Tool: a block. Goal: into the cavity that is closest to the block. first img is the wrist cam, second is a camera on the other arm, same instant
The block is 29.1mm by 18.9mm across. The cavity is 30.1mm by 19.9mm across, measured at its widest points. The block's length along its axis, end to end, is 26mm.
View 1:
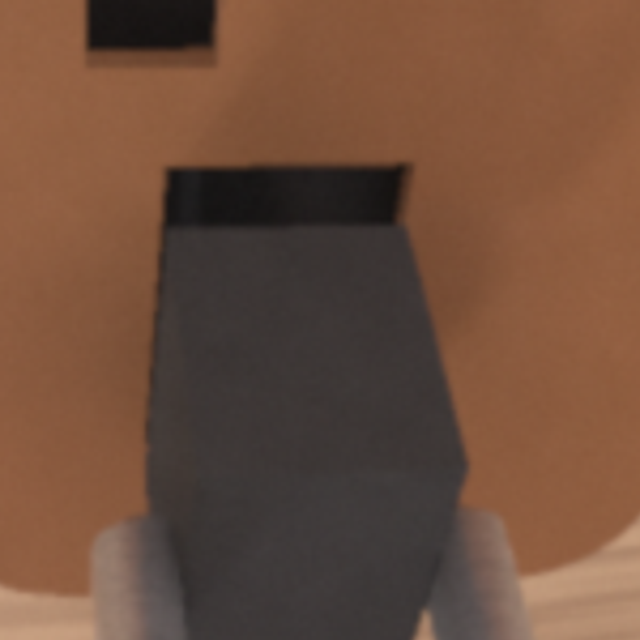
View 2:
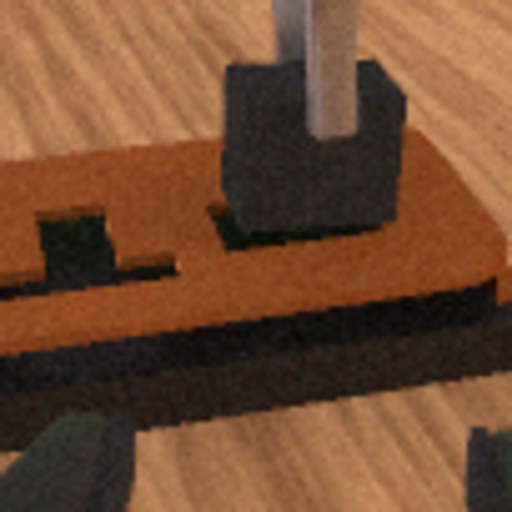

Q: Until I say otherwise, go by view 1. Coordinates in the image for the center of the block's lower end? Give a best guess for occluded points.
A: (267, 351)

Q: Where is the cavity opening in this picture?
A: (273, 312)

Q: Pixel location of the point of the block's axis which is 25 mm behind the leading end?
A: (306, 598)

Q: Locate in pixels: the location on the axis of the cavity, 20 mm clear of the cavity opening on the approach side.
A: (307, 487)

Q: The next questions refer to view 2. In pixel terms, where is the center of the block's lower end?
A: (307, 207)

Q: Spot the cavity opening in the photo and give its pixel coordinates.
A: (294, 218)

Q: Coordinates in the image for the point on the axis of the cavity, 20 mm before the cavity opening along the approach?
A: (291, 119)

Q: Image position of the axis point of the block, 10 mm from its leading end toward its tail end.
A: (310, 158)

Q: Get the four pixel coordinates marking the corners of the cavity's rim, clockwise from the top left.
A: (205, 205), (356, 185), (386, 231), (225, 252)

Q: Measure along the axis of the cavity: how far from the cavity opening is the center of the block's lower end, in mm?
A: 2.2 mm

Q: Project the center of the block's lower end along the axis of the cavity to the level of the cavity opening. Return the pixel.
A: (307, 217)

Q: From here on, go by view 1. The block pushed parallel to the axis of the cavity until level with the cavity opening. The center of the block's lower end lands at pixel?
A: (264, 334)

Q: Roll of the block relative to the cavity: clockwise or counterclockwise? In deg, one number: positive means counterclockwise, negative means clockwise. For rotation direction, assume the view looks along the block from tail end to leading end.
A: 0

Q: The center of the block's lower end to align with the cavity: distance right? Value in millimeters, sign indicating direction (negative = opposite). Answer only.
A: 1.1

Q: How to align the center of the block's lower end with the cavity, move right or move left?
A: right

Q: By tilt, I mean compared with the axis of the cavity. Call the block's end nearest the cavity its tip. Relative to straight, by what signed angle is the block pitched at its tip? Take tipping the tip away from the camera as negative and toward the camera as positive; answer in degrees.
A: +4°

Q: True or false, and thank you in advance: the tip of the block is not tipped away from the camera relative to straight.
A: True

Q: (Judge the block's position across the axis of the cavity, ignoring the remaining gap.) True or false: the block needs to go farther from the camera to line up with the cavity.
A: False

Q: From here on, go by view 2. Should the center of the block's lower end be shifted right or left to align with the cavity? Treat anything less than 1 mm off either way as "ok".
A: left

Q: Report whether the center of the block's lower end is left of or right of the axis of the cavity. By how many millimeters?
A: right, 2.5 mm
